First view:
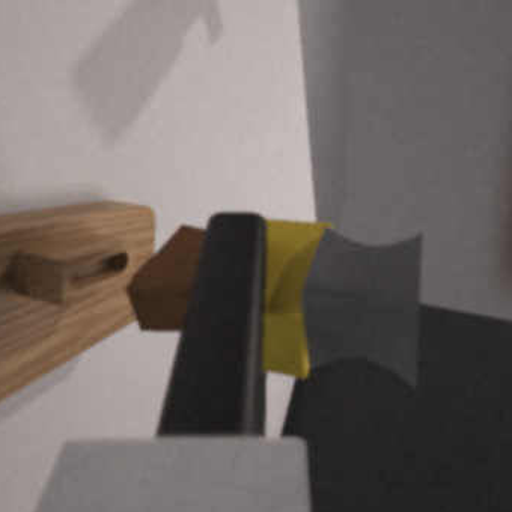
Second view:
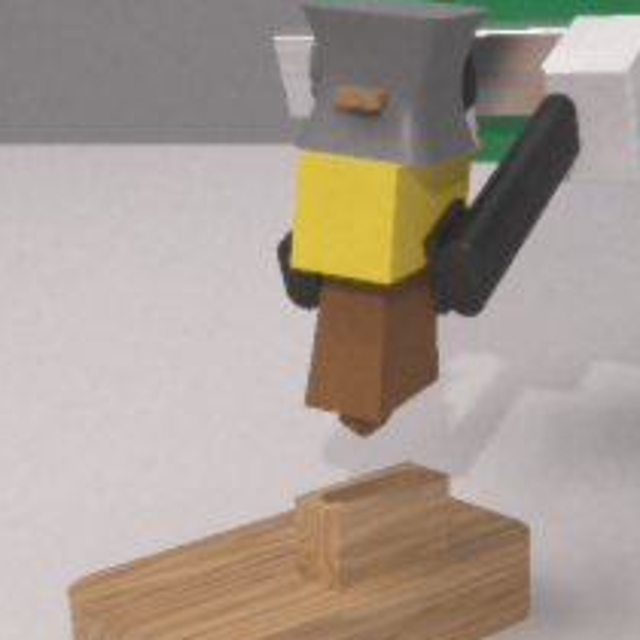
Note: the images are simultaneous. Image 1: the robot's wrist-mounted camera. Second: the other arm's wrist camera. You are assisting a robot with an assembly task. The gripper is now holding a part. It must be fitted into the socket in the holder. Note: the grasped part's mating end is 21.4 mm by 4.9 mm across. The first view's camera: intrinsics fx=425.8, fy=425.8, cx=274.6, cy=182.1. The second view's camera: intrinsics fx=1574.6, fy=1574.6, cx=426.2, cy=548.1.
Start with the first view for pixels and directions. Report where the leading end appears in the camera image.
(141, 271)
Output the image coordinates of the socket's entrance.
(102, 269)
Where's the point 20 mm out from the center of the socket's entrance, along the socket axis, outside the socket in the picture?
(166, 283)
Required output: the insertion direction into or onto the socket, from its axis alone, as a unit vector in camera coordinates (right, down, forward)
[-0.95, -0.12, 0.29]
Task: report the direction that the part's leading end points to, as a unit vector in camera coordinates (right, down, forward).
[-0.94, -0.04, 0.33]
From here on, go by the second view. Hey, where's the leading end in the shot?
(371, 429)
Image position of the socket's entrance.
(373, 486)
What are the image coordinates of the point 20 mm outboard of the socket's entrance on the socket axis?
(370, 379)
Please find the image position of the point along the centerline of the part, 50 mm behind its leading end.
(388, 142)
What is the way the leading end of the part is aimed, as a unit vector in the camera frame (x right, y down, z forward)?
[-0.07, 0.91, 0.41]
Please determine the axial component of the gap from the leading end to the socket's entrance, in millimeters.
11.4 mm
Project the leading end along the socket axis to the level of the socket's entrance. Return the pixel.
(373, 489)
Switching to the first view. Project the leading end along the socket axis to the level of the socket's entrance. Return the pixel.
(106, 263)
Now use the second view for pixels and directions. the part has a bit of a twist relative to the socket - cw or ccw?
ccw
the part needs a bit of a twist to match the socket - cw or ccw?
cw
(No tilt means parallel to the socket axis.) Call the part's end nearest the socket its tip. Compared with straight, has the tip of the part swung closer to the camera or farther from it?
farther
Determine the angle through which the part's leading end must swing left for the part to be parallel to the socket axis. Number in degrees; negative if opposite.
-5
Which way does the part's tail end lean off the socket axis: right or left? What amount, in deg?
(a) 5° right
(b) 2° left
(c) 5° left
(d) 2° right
a
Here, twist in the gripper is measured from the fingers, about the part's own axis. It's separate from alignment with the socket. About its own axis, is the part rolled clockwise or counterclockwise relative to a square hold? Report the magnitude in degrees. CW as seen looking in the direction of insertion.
0°
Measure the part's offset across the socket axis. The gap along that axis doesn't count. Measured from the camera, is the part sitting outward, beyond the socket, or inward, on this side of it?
Inward
